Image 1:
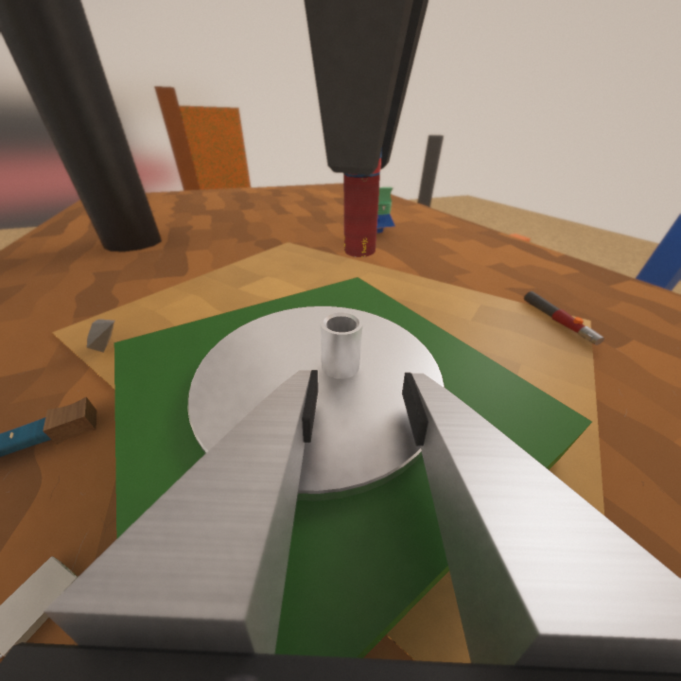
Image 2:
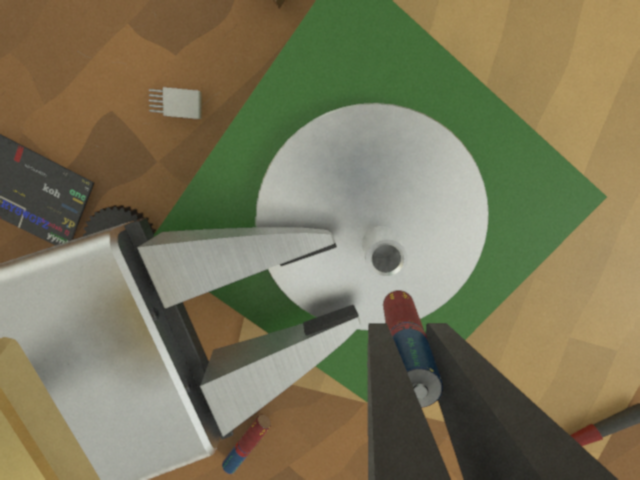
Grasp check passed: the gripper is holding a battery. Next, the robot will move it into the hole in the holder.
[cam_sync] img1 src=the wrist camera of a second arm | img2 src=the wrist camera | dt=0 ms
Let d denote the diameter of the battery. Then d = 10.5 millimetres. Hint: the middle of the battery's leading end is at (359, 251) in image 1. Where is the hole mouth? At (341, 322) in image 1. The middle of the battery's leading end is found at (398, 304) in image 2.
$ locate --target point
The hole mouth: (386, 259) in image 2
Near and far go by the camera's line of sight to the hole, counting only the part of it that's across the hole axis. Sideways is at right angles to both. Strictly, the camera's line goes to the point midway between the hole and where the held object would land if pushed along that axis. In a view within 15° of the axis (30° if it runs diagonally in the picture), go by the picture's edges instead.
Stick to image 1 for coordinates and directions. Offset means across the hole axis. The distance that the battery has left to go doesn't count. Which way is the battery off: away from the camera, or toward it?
toward
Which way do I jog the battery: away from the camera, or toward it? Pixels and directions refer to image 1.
away
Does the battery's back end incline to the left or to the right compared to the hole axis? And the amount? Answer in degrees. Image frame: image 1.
2 degrees left
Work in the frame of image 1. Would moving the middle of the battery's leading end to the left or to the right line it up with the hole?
Left
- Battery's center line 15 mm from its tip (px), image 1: (361, 203)
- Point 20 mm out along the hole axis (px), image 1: (342, 275)
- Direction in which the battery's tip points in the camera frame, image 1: [0.03, 0.77, 0.64]
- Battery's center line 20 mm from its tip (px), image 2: (405, 333)
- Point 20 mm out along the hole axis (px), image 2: (394, 277)
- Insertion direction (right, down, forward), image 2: [0.01, -0.25, 0.97]
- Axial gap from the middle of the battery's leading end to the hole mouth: 29.5 mm
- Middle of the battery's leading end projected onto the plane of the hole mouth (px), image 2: (386, 272)
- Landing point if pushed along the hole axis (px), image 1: (355, 324)
